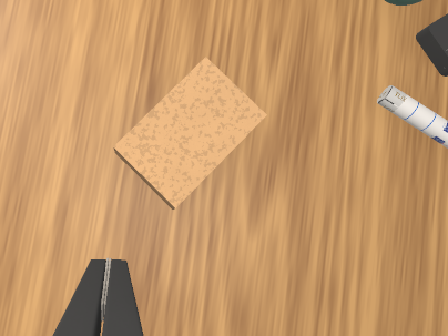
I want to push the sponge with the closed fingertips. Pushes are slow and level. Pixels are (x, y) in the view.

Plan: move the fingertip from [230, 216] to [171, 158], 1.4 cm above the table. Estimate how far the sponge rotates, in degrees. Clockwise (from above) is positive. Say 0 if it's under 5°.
26
